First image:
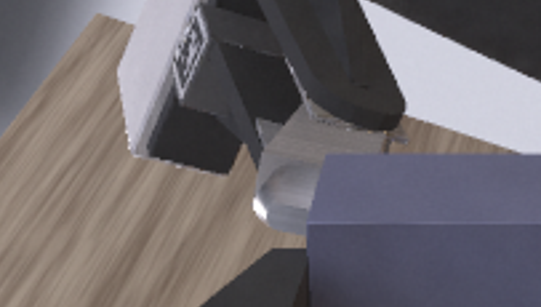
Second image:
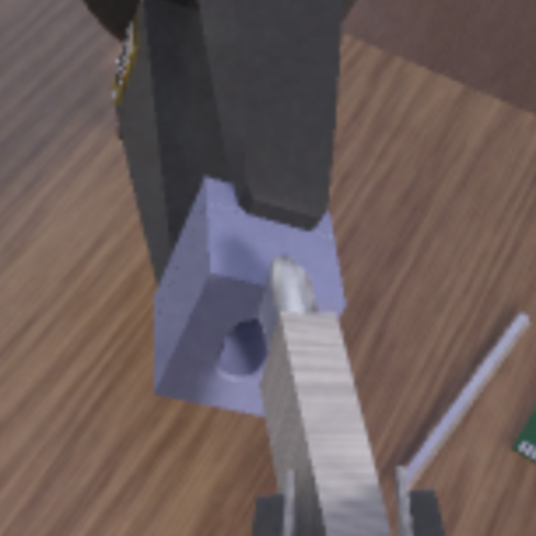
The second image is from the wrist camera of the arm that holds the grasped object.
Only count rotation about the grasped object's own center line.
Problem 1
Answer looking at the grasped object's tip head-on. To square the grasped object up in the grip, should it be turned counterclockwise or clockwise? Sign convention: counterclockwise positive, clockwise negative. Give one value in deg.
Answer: -14.9
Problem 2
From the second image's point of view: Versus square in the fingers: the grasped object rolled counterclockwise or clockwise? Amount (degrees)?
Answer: 14.9° clockwise
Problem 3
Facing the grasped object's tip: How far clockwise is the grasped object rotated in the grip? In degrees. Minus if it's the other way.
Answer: -14.9
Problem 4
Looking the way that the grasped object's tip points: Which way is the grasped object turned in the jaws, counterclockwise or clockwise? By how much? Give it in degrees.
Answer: 14.9° clockwise
